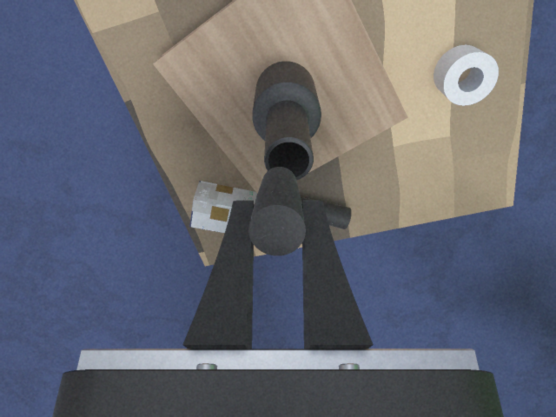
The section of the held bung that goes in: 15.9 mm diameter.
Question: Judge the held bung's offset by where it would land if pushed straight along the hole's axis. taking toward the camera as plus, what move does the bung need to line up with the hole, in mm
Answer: +6 mm
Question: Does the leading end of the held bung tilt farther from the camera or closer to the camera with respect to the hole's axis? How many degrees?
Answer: Farther, 11.1°
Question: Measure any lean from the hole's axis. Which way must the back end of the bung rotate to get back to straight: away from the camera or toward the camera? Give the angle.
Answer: Away from the camera, 11.1°
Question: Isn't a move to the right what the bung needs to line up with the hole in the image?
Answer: Yes
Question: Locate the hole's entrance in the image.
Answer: x=288, y=160
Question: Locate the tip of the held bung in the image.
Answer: x=279, y=183
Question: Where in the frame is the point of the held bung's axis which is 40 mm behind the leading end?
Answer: x=277, y=229
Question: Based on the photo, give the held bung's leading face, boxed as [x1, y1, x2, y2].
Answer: [262, 166, 296, 199]
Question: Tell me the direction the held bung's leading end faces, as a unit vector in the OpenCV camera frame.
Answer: [0.02, -0.40, 0.92]
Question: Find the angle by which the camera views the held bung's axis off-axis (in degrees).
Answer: 19.9°
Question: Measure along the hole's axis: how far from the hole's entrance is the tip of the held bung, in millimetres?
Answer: 7 mm
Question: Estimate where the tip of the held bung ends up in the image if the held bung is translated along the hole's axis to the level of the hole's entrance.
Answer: x=279, y=173
